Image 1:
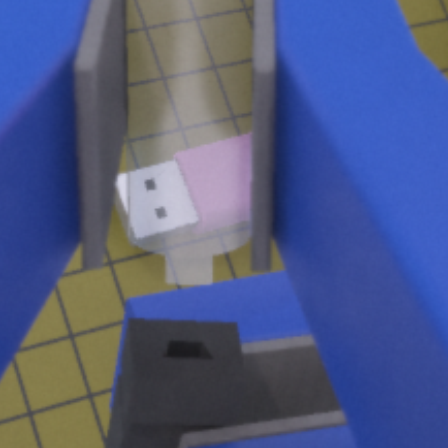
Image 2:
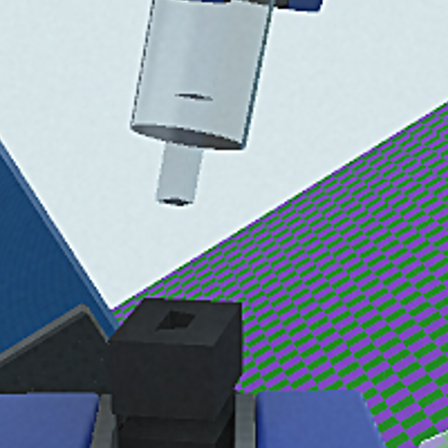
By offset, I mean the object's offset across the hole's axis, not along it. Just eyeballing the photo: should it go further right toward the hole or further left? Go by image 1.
It should go further right.

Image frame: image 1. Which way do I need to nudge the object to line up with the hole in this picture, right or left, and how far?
Right, 1.1 mm

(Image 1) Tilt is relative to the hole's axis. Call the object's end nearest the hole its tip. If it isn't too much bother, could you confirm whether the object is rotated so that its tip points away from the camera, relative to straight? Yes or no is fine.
No

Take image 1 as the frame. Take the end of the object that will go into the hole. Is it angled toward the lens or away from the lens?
Toward the lens

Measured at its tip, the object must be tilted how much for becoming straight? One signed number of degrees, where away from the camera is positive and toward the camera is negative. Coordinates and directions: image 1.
+9°

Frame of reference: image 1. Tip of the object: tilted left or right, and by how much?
Right by 10°

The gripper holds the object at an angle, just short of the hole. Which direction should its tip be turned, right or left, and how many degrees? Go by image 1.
Left, 10 degrees

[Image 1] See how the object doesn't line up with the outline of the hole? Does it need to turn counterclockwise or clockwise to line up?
counterclockwise
